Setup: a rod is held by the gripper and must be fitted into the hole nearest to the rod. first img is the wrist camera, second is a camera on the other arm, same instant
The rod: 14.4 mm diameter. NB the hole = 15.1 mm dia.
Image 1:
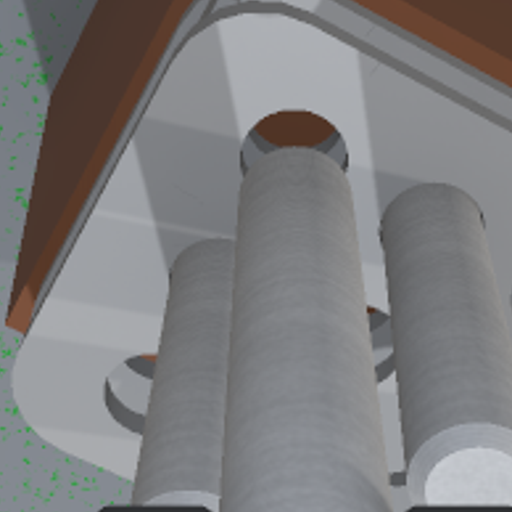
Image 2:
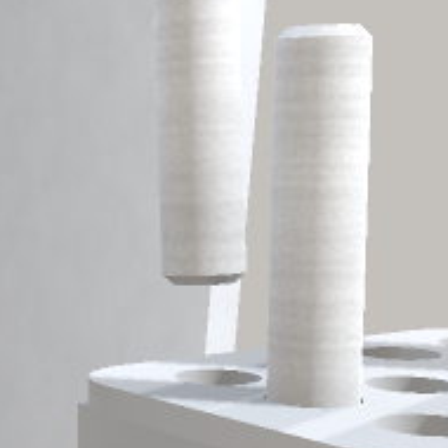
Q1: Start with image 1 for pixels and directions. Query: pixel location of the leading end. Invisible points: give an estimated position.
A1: (295, 194)
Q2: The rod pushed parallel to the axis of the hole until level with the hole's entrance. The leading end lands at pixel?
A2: (296, 142)
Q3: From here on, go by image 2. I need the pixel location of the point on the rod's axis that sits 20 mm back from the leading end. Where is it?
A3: (200, 168)
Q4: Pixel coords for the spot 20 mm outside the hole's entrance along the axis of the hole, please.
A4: (218, 263)
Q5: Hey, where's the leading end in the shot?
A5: (204, 282)
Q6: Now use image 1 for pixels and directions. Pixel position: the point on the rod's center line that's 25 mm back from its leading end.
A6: (298, 282)
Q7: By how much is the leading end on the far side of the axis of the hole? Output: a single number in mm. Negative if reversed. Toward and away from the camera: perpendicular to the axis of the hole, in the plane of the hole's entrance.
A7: -2.7
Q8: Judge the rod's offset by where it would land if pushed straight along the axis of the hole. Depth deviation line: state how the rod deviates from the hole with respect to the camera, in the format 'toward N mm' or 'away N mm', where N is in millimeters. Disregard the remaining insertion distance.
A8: toward 2.7 mm
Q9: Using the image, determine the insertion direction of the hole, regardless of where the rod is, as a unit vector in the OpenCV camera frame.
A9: [0.00, -0.49, 0.87]
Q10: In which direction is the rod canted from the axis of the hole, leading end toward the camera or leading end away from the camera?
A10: Away
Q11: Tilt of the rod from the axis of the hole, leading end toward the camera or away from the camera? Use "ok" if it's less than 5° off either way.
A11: ok
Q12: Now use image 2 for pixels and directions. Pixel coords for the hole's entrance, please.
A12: (216, 376)
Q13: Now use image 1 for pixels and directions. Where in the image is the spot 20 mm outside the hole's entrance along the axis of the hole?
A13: (292, 226)
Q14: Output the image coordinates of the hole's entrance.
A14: (294, 160)
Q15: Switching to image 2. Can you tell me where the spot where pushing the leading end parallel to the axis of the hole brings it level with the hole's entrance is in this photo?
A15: (202, 375)
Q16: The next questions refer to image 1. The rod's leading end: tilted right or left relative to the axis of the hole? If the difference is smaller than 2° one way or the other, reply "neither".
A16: neither
